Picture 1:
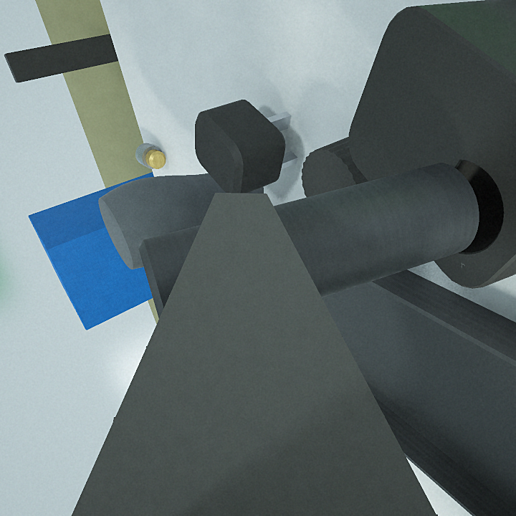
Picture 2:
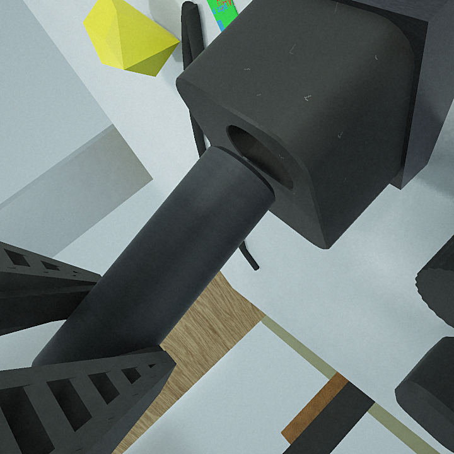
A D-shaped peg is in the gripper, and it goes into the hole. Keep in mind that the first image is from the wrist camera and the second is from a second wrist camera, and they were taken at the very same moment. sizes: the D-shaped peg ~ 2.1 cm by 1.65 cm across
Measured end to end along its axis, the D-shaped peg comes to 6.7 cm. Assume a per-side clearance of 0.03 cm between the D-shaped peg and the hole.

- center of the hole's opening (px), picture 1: (458, 208)
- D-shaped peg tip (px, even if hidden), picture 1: (444, 207)
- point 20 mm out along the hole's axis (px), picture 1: (389, 228)
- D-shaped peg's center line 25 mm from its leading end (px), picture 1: (348, 236)
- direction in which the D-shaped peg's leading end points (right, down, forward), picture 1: [0.93, -0.27, 0.25]
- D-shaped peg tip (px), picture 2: (244, 171)
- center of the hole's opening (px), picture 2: (259, 159)
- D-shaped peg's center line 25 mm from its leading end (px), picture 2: (180, 250)
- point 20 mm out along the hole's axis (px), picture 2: (202, 218)
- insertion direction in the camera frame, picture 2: [0.69, -0.73, 0.05]
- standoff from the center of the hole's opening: 4.4 mm
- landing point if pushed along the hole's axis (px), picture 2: (256, 158)
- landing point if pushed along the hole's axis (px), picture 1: (459, 203)

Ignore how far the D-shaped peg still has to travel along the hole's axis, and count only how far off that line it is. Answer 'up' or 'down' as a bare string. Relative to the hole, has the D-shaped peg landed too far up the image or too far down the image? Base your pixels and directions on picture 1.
up

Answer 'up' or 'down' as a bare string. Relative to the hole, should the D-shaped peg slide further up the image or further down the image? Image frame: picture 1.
down

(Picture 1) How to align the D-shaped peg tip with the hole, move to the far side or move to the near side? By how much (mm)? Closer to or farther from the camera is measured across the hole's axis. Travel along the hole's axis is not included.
0.6 mm to the far side

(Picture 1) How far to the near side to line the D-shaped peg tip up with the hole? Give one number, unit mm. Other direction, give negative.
-0.6

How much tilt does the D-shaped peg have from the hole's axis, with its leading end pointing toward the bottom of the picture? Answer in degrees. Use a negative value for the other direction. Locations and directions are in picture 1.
0.0

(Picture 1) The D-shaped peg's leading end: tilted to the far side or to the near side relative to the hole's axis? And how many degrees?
4.3 degrees to the near side

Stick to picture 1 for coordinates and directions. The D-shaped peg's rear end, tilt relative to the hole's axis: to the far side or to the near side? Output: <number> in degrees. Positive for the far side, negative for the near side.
4.3

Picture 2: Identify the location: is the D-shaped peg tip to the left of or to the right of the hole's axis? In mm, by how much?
0.5 mm left
